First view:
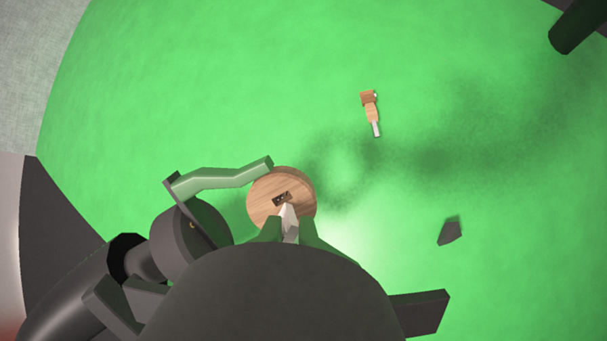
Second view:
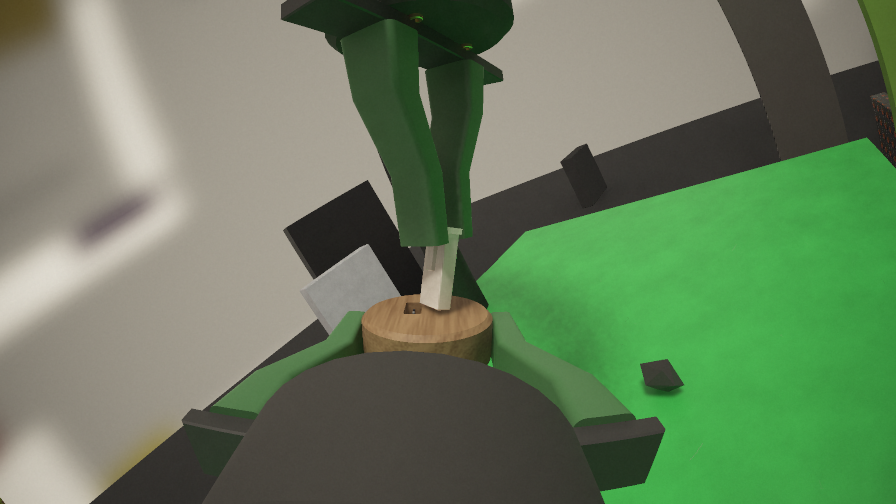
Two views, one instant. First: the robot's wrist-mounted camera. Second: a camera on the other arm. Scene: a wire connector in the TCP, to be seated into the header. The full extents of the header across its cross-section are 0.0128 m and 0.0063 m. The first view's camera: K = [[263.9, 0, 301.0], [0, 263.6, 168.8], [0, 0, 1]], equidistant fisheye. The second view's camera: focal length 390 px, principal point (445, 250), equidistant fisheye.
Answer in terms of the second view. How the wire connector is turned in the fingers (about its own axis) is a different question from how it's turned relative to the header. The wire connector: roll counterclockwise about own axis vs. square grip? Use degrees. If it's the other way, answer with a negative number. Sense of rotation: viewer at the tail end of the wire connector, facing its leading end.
-26

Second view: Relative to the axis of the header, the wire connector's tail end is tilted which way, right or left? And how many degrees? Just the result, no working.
right, 7 degrees

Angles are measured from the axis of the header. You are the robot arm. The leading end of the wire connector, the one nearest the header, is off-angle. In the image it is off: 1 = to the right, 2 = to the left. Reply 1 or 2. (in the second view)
2

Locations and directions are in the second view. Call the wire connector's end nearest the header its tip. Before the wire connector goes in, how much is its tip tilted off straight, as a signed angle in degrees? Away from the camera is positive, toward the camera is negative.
-8°

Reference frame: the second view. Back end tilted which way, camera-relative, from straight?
Away from the camera.

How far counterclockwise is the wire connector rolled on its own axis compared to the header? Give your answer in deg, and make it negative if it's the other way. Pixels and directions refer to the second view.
+34

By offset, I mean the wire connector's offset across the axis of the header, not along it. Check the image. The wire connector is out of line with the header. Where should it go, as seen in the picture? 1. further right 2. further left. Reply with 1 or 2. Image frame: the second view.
2

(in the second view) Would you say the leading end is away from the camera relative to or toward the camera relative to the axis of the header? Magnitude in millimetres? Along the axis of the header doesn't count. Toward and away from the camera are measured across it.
toward, 3.1 mm

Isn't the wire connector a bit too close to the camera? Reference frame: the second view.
Yes
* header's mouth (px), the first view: (282, 198)
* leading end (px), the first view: (284, 211)
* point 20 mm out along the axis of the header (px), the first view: (279, 214)
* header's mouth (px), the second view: (413, 308)
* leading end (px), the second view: (434, 306)
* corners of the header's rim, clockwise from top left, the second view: (406, 302), (423, 302), (421, 314), (402, 313)
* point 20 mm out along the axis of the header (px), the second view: (412, 253)
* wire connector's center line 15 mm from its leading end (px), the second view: (439, 264)
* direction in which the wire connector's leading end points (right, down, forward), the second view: [-0.12, 0.99, 0.03]
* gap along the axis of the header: 1.5 mm
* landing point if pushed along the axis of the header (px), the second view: (434, 310)
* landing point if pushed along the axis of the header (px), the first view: (284, 210)

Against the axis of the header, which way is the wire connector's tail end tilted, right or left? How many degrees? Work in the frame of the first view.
right, 11 degrees

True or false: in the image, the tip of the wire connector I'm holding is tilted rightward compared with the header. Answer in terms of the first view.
False
